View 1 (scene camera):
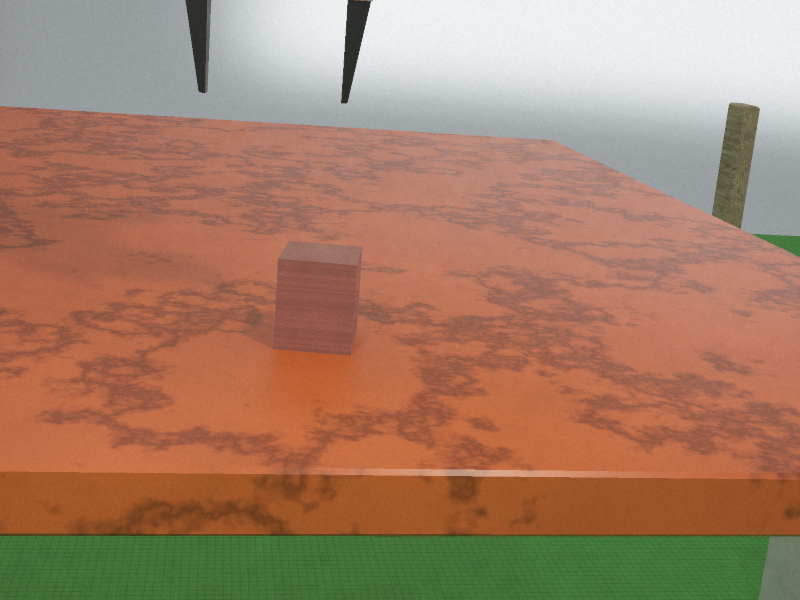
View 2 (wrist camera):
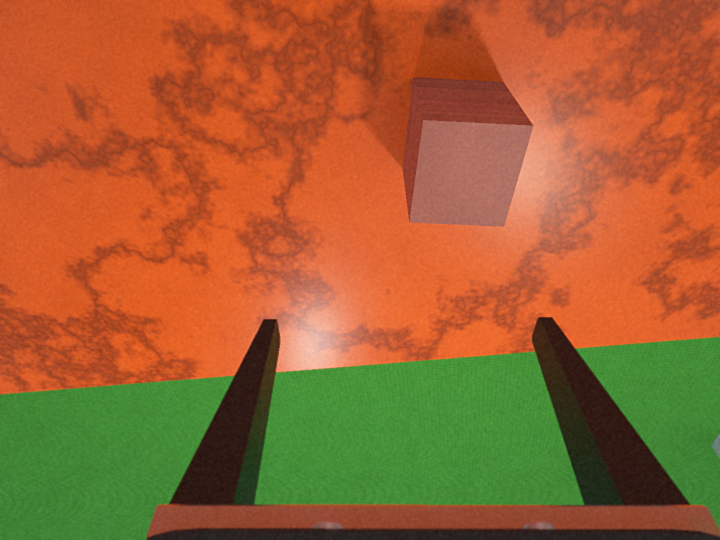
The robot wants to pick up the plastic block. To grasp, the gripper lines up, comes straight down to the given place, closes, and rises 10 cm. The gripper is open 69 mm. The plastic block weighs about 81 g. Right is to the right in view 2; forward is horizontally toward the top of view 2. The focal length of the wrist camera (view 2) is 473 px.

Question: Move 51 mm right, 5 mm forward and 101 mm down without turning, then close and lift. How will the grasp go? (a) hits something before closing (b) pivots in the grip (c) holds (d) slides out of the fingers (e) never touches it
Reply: a

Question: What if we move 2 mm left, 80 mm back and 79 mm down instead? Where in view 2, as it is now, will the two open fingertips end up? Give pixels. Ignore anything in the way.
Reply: [313, 324] and [449, 323]

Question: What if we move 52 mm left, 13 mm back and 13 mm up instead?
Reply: [85, 398] and [342, 397]

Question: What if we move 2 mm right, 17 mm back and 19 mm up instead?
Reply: [282, 426] and [546, 426]

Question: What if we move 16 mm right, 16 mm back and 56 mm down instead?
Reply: [346, 251] and [527, 249]

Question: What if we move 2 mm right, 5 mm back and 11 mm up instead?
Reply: [283, 371] and [550, 370]

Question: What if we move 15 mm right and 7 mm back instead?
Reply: [335, 345] and [583, 344]

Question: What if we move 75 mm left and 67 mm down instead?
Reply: [107, 198] and [287, 196]

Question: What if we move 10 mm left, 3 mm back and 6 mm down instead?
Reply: [248, 321] and [491, 319]
